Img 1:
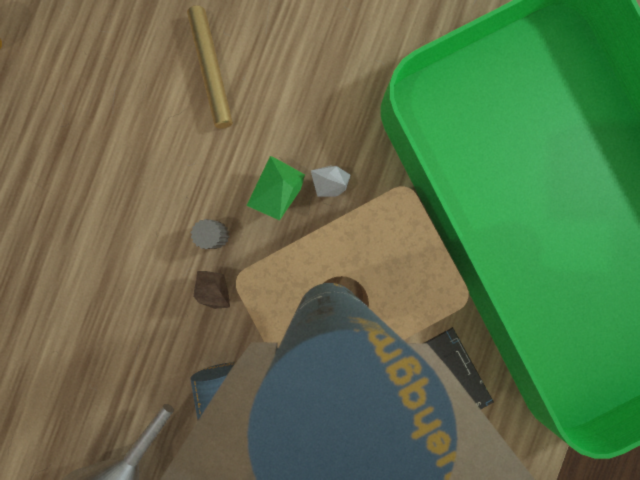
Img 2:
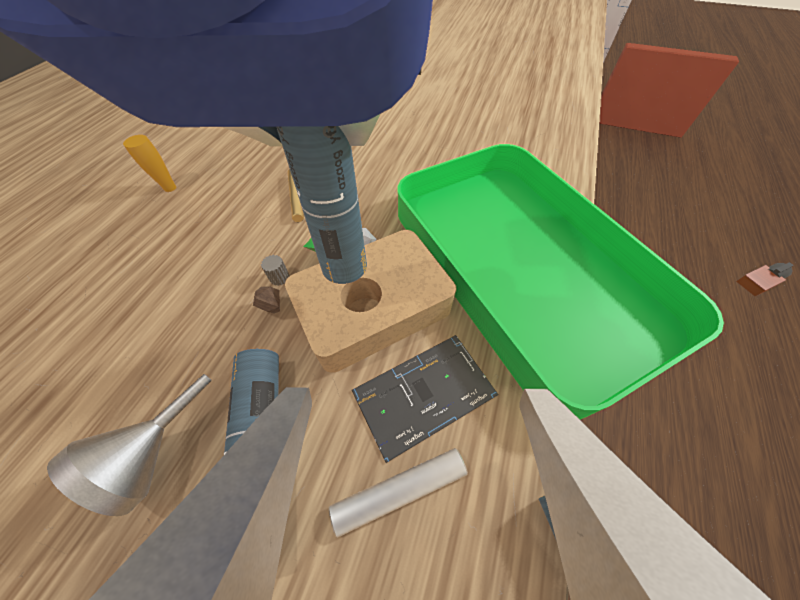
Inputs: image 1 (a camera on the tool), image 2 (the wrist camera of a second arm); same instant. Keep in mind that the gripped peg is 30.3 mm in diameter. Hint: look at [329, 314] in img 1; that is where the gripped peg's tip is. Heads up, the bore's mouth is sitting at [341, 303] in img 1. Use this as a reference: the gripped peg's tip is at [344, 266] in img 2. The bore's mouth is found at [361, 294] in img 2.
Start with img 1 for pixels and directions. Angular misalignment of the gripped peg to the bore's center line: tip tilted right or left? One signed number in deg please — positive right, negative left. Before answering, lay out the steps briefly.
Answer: Tip at [329, 314]
50 mm back along its center line: [333, 335]
If it were straight, that would be at [332, 342]
The difference has a component of 0.7 px right
At about 2.92 px/mm, that's 0.7 / 2.92 = 0.2 mm
Its rear end leans asin(0.2 / 50) = 0° that way
=> 0
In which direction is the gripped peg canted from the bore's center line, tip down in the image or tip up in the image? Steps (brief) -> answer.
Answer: Tip at [329, 314]
50 mm back along its center line: [333, 335]
If it were straight, that would be at [332, 342]
The difference has a component of 6.9 px up in the image
At about 2.93 px/mm, that's 6.9 / 2.93 = 2.4 mm
Its rear end leans asin(2.4 / 50) = 3° that way, so its tip points down in the image
=> down
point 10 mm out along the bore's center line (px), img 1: [342, 306]
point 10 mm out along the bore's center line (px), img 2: [359, 286]
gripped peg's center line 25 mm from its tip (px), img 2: [338, 238]
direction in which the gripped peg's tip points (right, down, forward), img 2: [0.00, 0.57, 0.82]
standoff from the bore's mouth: 34.0 mm
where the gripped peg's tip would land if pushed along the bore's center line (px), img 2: [351, 294]
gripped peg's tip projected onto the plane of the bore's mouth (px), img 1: [327, 303]
